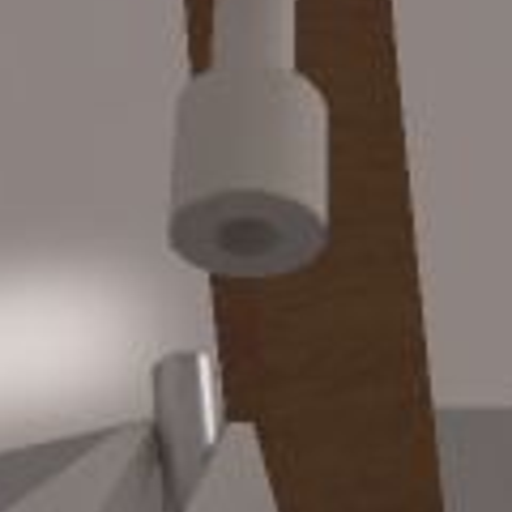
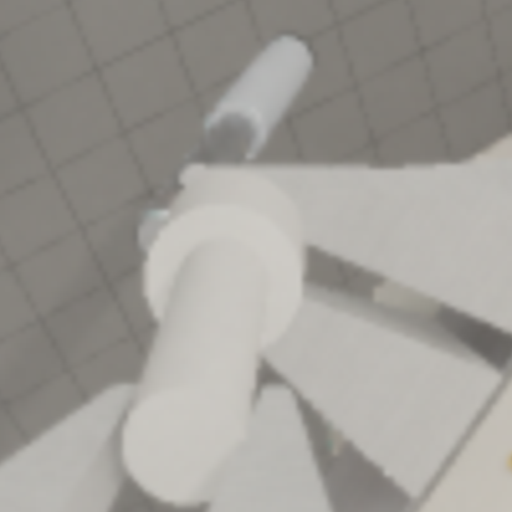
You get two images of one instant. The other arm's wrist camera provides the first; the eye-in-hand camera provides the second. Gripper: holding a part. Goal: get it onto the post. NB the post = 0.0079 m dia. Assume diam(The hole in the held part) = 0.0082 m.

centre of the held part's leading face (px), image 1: x=247, y=237
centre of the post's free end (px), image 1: x=183, y=364
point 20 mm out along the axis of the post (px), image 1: x=172, y=233
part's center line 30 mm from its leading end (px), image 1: x=253, y=47
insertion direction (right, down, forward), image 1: [0.20, 0.80, -0.57]
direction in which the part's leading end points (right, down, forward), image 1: [0.07, 0.85, -0.53]
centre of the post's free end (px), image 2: x=158, y=237
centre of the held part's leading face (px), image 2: x=233, y=241
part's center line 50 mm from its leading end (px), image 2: x=202, y=367
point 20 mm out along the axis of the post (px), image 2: x=122, y=287
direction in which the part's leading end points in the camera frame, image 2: [-0.14, -0.20, 0.97]
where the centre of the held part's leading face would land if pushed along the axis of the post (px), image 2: x=247, y=216
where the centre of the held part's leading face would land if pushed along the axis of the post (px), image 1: x=256, y=311
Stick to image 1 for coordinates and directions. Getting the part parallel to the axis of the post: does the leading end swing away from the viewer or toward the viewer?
toward
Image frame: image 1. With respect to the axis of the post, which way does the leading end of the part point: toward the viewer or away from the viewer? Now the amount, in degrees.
away, 4°
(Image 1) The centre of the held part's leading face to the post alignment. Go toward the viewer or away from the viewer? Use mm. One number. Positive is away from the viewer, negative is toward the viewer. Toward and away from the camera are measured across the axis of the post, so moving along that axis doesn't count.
9.8
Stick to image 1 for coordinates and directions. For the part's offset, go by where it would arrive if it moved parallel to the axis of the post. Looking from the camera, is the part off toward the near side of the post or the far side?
Near side
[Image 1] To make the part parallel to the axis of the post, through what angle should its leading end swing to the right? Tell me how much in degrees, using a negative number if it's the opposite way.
7
